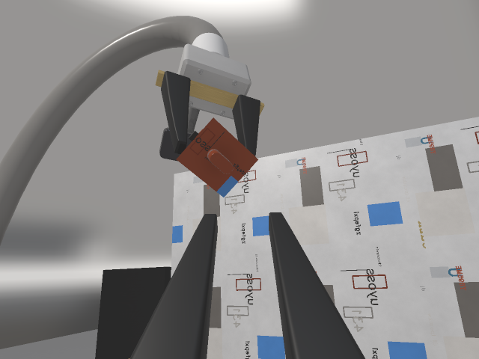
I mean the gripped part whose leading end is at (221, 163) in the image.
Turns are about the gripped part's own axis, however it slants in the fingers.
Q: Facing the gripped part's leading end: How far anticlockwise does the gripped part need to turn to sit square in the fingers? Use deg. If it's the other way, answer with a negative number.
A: 27
